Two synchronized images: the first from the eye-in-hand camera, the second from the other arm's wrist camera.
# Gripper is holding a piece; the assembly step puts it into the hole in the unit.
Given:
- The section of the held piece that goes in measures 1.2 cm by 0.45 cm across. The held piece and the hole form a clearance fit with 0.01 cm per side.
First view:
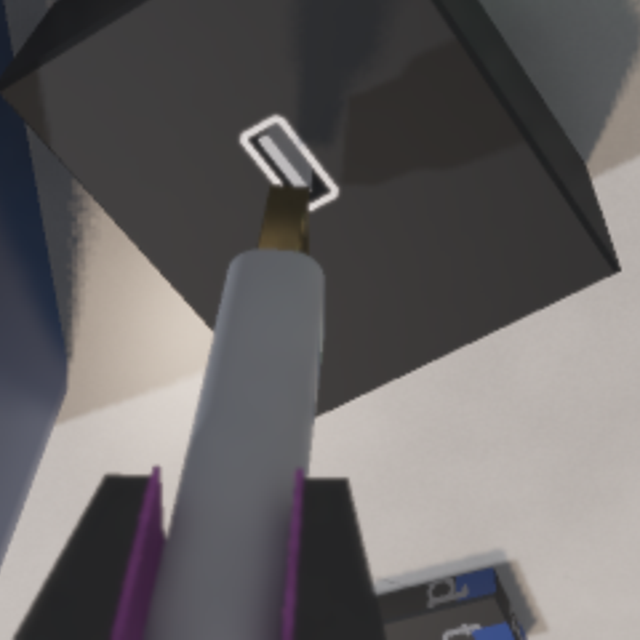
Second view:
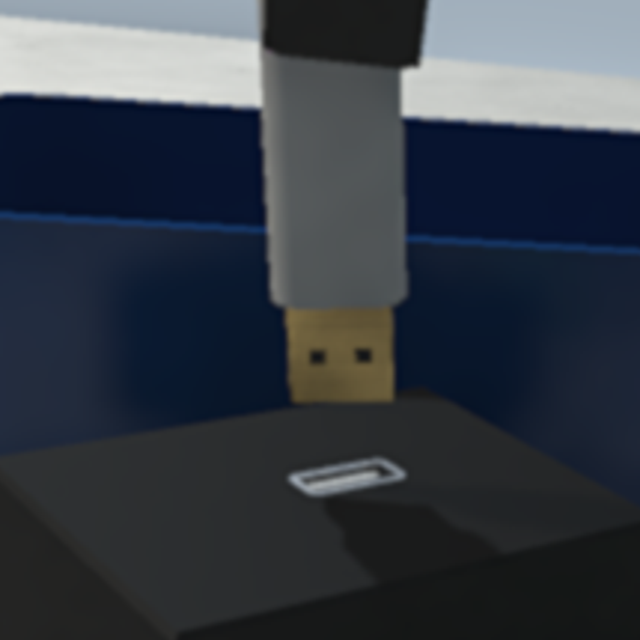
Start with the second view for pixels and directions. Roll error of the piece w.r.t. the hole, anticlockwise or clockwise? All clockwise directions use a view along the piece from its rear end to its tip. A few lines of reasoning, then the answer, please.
Across its tip, its midline runs from [292, 397] to [393, 396]
Matched to the hole, that would run from [299, 406] to [385, 387]
So it's rolled about 34° clockwise
So: Clockwise
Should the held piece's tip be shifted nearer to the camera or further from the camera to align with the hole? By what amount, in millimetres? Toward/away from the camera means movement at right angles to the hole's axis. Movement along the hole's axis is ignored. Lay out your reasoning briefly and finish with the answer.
The second view: tip at [343, 396], hole at [348, 477]
The first view: tip at [290, 224], hole at [289, 165]
Let g be the gap along the axis, d the offset away from the second view's camera, and s the offset to the right in the second view
s ≈ -1.1 mm
In the second view it looks 9.5 mm out along the axis: 0.92 g + 0.38 d = 9.5
In the first view it looks 1.0 mm across the axis (right is positive): -0.99 d - 0.15 s = 1.0
Solving: g = 10.7 mm, d = -0.8 mm
So: Further, 0.8 mm
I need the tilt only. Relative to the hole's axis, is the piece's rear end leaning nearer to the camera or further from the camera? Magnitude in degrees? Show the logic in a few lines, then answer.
Tip at [343, 396]
30 mm back along its center line: [333, 141]
If it were straight, that would be at [356, 144]
The difference has a component of 1.8 px further from the camera
At about 1.79 px/mm, that's 1.8 / 1.79 = 1.0 mm
Its rear end leans asin(1.0 / 30) = 2° that way, so its tip points nearer to the camera
So: Further, 2°
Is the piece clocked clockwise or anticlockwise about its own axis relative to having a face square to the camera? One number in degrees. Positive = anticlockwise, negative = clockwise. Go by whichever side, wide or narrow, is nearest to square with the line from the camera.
-3
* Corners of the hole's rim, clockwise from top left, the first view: [245, 138], [277, 120], [332, 191], [301, 208]
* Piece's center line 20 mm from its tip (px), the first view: [267, 362]
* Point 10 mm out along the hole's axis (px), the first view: [282, 213]
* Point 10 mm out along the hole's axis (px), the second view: [352, 400]
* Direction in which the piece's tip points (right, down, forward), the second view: [0.01, 0.92, 0.38]
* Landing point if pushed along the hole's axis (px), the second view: [338, 479]
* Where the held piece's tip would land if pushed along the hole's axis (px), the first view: [297, 173]
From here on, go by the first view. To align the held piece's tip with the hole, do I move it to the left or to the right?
Left
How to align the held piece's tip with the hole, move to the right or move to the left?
Left
